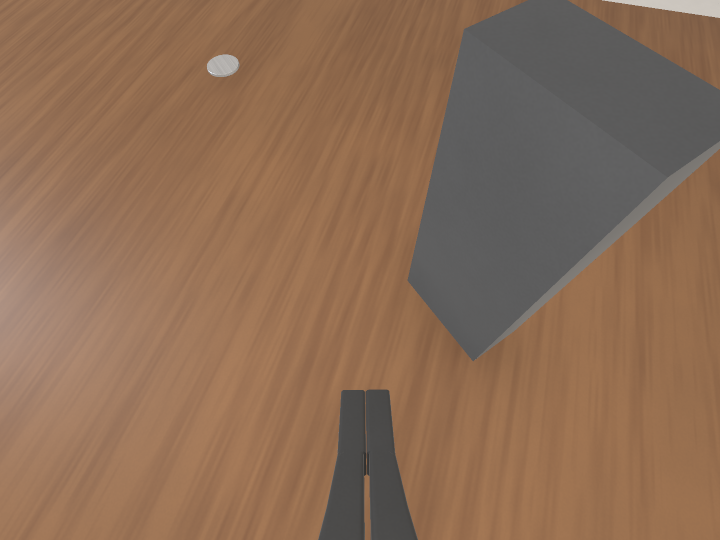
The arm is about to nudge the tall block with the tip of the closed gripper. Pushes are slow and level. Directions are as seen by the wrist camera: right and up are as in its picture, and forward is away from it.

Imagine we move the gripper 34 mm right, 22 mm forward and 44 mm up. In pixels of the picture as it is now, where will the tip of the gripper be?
[442, 283]

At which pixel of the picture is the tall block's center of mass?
[498, 237]

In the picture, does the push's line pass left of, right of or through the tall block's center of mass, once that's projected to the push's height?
Left of it

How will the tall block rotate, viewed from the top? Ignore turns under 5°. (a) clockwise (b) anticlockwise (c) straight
a
